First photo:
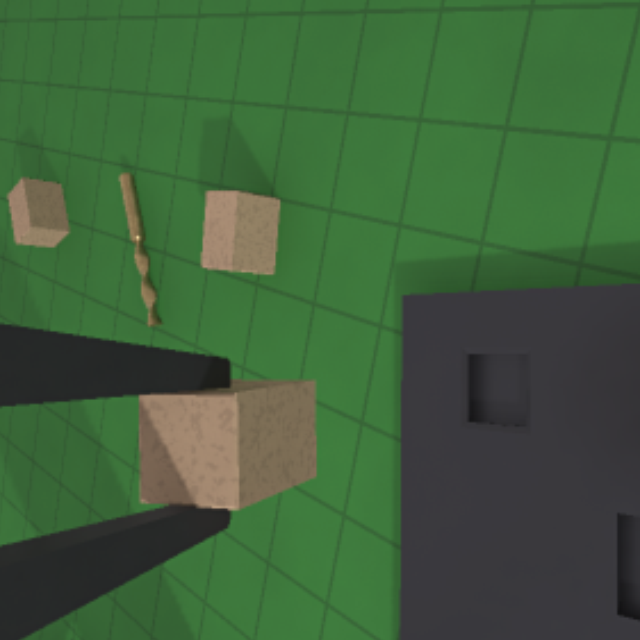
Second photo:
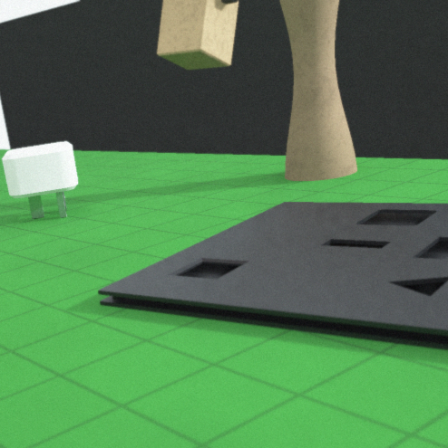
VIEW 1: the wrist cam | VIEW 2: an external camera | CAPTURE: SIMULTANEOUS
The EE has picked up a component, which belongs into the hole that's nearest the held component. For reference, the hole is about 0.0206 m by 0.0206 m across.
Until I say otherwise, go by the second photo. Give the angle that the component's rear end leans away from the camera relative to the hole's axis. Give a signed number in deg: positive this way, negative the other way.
17.1
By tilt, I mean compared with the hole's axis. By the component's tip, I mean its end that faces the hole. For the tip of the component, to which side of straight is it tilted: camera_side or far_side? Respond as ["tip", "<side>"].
["tip", "camera_side"]
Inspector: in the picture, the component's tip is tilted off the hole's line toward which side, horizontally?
Left
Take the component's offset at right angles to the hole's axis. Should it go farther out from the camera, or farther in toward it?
Farther out from the camera, 2.3 mm.
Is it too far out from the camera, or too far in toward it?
Too far in toward the camera, 2.3 mm.
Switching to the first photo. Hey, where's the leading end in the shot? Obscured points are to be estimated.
[274, 426]
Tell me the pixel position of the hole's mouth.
[494, 389]
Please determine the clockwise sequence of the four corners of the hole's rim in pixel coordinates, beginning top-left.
[466, 353], [525, 354], [524, 427], [466, 422]
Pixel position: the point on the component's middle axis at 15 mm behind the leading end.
[233, 437]
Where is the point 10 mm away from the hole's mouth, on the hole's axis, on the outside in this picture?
[474, 390]
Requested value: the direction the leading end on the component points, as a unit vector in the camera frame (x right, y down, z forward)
[0.30, -0.02, 0.95]
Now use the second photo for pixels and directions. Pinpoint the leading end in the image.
[193, 60]
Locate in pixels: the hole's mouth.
[208, 268]
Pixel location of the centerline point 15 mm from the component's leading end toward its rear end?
[198, 19]
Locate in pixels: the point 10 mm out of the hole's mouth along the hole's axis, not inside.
[205, 244]
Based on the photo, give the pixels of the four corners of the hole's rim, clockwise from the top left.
[173, 273], [202, 259], [243, 262], [215, 277]
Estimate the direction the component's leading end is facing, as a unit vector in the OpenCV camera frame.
[-0.12, 0.99, 0.07]
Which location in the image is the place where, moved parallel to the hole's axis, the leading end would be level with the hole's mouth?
[217, 268]
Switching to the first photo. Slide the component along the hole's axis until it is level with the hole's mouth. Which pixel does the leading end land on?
[495, 403]
